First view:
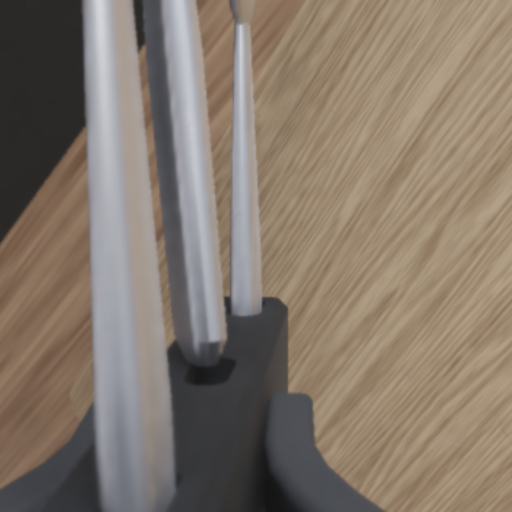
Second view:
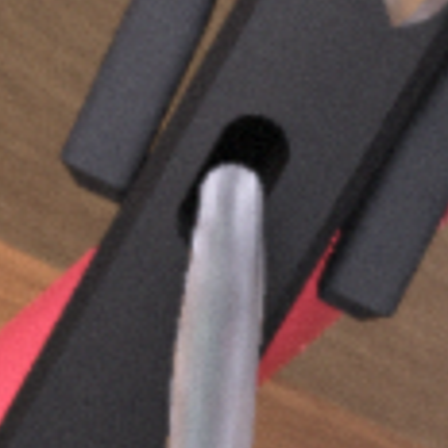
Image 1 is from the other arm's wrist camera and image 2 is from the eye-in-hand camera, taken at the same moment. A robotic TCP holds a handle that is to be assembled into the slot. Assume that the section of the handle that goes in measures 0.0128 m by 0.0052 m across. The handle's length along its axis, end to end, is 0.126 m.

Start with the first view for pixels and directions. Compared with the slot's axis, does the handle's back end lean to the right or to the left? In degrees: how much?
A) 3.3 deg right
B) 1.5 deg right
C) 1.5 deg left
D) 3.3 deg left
D

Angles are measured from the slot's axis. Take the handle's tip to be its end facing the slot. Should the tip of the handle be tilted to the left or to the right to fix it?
The tip should be tilted to the left.

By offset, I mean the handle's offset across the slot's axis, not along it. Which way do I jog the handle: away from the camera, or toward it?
toward

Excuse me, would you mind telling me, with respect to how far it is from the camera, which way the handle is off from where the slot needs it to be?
Too far from the camera

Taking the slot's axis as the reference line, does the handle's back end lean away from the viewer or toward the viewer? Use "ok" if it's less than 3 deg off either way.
Away

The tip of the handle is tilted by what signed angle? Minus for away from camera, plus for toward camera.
+5.2°

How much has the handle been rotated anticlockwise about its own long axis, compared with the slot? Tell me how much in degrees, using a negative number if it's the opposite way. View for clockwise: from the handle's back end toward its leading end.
31.1

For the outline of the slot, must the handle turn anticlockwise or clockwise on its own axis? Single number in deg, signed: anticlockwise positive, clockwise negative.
-31.1
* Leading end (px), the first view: (202,361)
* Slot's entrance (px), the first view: (210,370)
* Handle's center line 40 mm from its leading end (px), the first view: (175,78)
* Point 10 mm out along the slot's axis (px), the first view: (208,303)
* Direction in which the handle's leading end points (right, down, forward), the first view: [0.06, 0.97, 0.25]
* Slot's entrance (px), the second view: (232,186)
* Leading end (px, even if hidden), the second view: (235,220)
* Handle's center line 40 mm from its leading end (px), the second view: (214,392)
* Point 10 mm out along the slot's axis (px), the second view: (225,209)
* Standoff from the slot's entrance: 0.6 mm
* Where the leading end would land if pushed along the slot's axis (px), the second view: (236,218)
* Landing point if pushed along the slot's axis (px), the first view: (202,365)

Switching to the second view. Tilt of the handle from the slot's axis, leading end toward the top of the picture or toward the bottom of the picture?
Up

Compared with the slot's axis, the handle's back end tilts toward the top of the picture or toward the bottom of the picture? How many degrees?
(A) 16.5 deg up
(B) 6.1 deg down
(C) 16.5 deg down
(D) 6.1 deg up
B
